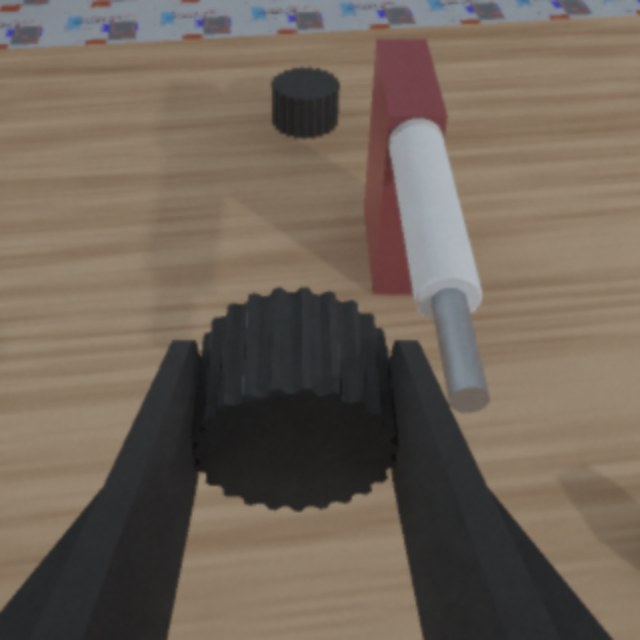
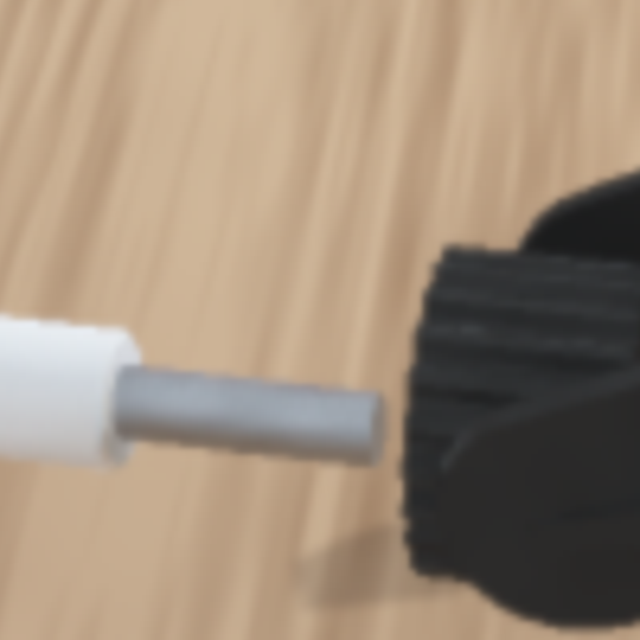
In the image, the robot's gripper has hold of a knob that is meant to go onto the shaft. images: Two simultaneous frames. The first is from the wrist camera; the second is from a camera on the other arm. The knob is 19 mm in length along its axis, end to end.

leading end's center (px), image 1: (294, 354)
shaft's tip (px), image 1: (469, 400)
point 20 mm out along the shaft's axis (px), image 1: (488, 489)
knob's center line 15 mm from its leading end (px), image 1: (294, 433)
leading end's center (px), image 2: (437, 412)
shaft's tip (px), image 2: (378, 430)
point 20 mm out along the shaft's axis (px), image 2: (562, 451)
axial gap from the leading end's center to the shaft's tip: 15.4 mm
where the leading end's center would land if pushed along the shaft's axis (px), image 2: (268, 394)
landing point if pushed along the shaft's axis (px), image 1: (294, 287)

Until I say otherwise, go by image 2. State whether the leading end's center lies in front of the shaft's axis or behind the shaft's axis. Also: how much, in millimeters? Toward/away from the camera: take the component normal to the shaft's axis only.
in front, 45.4 mm

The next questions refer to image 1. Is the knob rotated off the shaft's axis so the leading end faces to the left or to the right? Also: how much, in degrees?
0°
